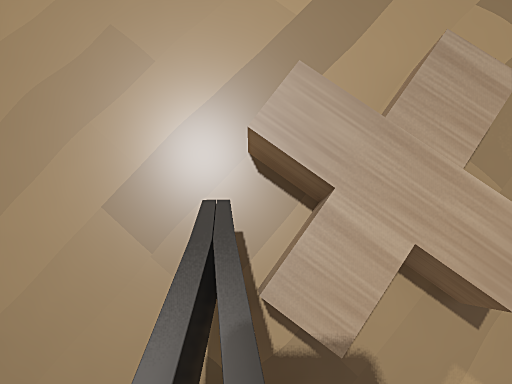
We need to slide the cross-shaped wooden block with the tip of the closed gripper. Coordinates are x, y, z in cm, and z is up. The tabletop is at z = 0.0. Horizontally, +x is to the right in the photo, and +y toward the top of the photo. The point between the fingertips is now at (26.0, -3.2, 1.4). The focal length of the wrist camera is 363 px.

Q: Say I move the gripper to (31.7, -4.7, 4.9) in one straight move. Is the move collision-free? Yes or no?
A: No
